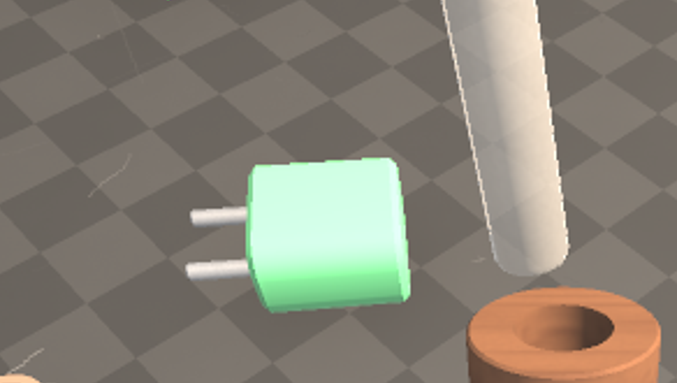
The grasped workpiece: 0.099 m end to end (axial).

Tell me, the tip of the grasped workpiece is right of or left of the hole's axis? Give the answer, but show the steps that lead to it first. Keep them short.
Tip at (532, 257), hole at (563, 326)
Gap along the axis ≈ 5.7 mm
Pushed straight in, it lands at (533, 300)
Its miss has a component of 29.6 px left
Scale that way ≈ 8.13 px/mm
Offset = 29.6 / 8.13 = 3.6 mm
=> left
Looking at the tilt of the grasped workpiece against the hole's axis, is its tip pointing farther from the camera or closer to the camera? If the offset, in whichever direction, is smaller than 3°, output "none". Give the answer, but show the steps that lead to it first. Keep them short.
If it were straight, the grasped workpiece would be seen about 68° from end-on
It's seen about 60° from end-on
Its back end leans 68 - 60 = 8° closer to the camera, so its tip points farther from the camera
=> farther
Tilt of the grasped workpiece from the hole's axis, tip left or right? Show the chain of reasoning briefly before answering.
Tip at (532, 257)
20 mm back along its center line: (504, 90)
If it were straight, that would be at (528, 80)
The difference has a component of 24.0 px left
At about 9.34 px/mm, that's 24.0 / 9.34 = 2.6 mm
Its back end leans asin(2.6 / 20) = 7° that way, so its tip points right
=> right
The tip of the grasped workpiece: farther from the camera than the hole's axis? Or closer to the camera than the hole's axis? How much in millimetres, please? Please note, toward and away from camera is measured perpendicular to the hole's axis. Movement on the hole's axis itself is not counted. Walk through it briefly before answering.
Tip at (532, 257), hole at (563, 326)
Gap along the axis ≈ 5.7 mm
Pushed straight in, it lands at (533, 300)
Its miss has a component of 26.5 px farther from the camera
Scale that way ≈ 3.63 px/mm
Offset = 26.5 / 3.63 = 7.3 mm
=> farther, 7.3 mm
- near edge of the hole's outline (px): (564, 351)
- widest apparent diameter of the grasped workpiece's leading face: 67 px
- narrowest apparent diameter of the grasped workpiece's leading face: 34 px
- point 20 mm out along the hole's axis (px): (563, 154)
